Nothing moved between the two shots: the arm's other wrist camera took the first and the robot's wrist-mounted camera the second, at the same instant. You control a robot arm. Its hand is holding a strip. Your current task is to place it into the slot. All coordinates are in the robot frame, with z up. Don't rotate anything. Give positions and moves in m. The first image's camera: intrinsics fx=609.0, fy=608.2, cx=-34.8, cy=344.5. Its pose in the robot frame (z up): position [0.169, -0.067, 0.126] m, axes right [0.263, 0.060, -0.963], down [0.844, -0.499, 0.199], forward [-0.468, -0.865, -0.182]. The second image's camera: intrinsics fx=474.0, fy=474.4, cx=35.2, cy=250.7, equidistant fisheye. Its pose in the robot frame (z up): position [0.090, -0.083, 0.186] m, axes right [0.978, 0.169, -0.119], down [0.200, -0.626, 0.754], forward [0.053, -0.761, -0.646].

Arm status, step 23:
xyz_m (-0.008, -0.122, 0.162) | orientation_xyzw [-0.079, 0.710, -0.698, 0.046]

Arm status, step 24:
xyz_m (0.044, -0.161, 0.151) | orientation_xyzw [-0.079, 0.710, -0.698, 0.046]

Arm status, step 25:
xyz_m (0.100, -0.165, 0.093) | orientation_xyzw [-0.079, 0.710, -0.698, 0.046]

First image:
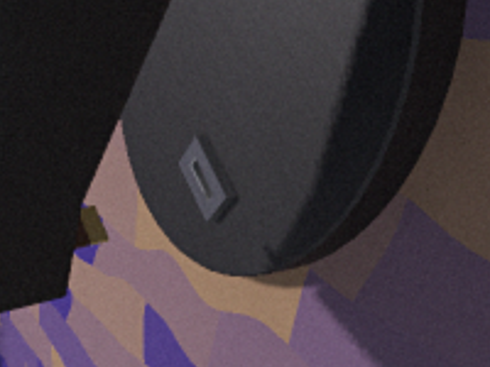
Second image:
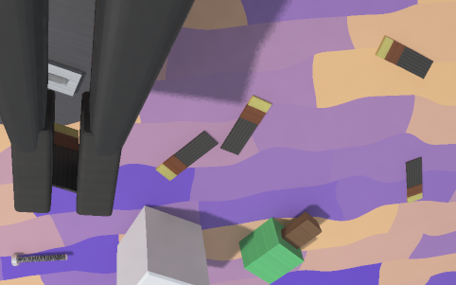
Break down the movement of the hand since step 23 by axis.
(0.108, -0.043, -0.069)
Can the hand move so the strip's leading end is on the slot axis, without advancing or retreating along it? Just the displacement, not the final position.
(-0.006, 0.002, 0.000)
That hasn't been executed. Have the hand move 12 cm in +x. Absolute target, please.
(0.220, -0.165, 0.093)
